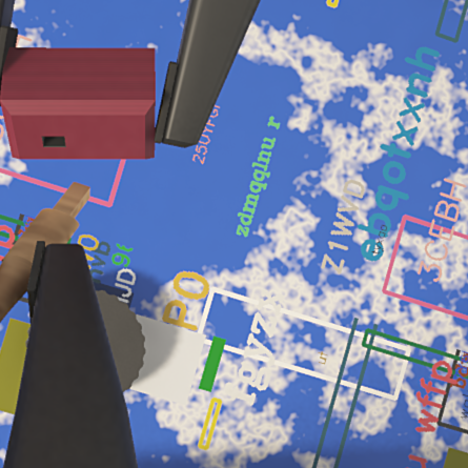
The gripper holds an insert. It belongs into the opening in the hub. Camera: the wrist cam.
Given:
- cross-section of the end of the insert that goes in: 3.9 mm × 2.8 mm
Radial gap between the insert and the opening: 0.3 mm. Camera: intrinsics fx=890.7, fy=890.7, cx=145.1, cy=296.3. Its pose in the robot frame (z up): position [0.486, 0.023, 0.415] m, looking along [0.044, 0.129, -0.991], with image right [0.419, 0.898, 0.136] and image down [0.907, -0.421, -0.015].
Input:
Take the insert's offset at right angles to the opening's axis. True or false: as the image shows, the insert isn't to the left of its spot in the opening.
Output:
True
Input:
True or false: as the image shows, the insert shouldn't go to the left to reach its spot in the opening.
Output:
False
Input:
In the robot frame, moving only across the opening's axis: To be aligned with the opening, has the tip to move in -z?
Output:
no
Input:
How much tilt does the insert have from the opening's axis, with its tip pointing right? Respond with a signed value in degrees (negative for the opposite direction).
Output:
24
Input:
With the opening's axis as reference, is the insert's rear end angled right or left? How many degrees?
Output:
24° left
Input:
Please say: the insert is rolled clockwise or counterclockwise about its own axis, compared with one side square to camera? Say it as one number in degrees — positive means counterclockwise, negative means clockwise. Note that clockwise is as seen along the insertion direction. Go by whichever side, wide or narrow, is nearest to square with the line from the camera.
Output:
26
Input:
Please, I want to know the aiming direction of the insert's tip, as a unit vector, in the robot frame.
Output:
[-0.39, 0.69, -0.60]
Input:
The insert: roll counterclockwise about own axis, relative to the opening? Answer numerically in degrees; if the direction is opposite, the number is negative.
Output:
-2
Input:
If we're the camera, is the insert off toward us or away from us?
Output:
away from us
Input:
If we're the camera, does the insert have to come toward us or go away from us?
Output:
toward us
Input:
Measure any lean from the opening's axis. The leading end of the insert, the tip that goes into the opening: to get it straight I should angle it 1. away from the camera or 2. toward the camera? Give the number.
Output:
2
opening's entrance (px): (53, 141)
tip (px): (82, 188)
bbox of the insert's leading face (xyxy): [74, 181, 90, 195]
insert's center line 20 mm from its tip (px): (38, 246)
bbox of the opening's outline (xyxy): [42, 136, 65, 146]
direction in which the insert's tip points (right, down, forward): [0.38, -0.64, 0.67]
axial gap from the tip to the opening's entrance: 6 mm
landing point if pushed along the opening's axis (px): (83, 164)
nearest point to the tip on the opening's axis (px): (52, 166)
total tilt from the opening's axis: 28°
